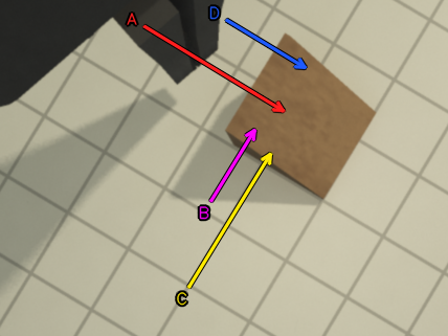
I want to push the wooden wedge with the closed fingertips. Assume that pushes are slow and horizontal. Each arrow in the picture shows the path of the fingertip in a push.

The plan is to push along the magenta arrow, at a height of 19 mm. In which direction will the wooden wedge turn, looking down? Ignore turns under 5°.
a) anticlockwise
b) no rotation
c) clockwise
c
